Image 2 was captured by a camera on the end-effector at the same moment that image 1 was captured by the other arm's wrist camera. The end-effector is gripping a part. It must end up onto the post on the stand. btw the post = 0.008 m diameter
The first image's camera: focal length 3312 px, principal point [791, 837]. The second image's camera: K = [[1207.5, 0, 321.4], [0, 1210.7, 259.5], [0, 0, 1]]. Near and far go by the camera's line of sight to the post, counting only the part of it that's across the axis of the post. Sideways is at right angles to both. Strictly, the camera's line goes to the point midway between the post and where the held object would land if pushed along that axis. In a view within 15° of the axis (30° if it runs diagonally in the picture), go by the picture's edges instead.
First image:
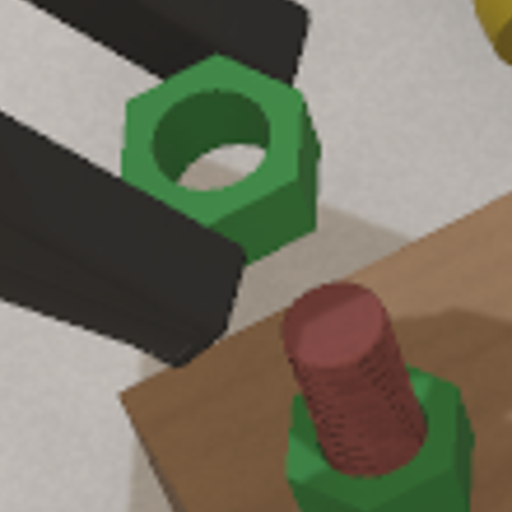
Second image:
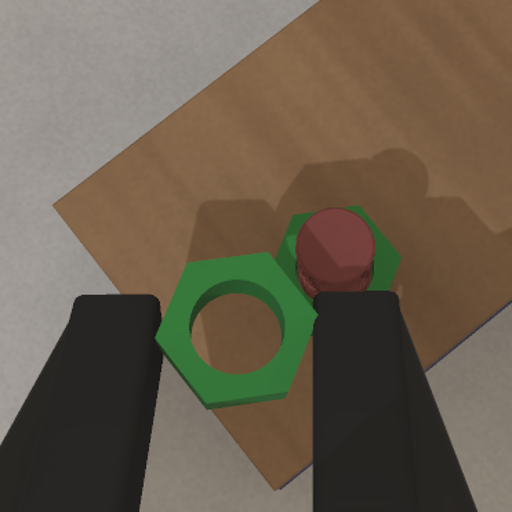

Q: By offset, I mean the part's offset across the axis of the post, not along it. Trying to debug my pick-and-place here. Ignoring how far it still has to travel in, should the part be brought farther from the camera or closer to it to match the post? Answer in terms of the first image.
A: Closer
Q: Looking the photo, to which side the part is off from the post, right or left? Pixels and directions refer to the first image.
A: Left
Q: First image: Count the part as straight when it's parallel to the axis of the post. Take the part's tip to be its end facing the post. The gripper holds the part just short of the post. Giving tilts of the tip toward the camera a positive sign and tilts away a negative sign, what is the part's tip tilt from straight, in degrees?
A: -5.5°
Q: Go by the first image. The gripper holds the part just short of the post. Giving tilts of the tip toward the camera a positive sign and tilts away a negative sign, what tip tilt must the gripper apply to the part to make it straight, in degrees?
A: +5.5°
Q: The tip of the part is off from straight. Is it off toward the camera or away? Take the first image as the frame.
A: away
